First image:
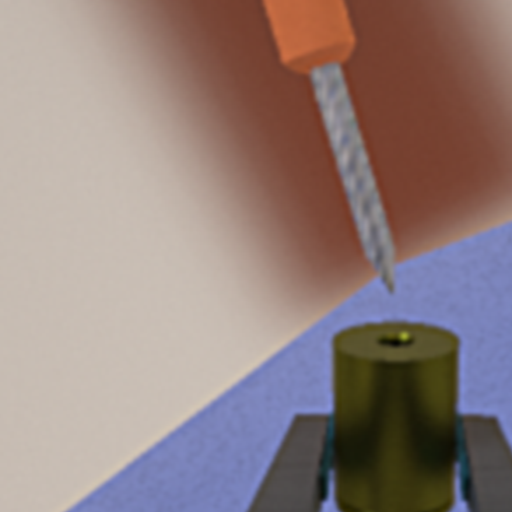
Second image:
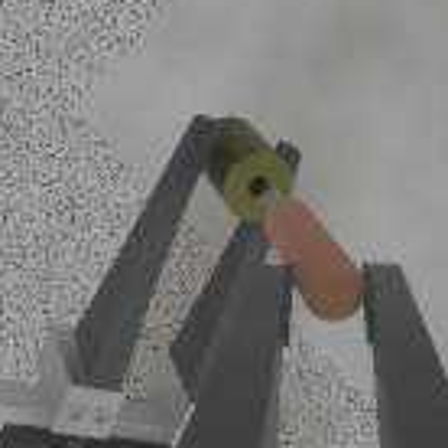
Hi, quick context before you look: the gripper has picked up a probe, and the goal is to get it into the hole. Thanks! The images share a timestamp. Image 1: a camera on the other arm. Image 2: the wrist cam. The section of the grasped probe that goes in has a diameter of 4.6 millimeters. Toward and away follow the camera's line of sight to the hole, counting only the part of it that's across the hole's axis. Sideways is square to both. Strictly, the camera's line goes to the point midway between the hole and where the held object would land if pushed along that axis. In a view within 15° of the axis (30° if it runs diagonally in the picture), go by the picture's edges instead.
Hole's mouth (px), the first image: (395, 339)
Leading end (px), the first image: (392, 292)
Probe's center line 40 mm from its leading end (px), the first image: (314, 37)
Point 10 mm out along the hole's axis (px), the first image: (396, 278)
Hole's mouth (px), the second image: (259, 187)
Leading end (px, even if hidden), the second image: (268, 192)
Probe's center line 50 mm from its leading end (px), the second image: (296, 234)
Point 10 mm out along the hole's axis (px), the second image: (271, 202)
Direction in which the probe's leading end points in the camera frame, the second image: [-0.17, -0.24, 0.96]
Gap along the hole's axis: 0.007 m
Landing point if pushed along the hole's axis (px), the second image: (259, 181)
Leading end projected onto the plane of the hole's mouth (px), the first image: (392, 336)
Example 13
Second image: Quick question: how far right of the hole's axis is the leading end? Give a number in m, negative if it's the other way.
0.001
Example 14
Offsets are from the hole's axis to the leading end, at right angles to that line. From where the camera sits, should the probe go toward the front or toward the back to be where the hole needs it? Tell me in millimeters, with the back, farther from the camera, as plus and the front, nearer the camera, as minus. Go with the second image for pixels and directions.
+1 mm
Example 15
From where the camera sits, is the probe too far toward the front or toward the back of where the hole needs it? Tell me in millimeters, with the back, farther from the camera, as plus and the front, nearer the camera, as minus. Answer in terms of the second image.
-1 mm
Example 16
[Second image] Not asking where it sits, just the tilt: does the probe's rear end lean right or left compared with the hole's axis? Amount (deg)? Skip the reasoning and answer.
Left, 1°
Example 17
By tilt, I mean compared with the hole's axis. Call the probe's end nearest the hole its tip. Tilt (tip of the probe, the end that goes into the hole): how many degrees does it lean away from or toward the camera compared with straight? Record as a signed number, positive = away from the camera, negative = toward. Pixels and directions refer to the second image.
19°
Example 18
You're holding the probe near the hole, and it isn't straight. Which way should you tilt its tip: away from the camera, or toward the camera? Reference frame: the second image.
toward
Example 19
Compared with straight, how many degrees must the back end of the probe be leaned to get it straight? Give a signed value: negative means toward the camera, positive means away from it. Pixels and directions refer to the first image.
-8°
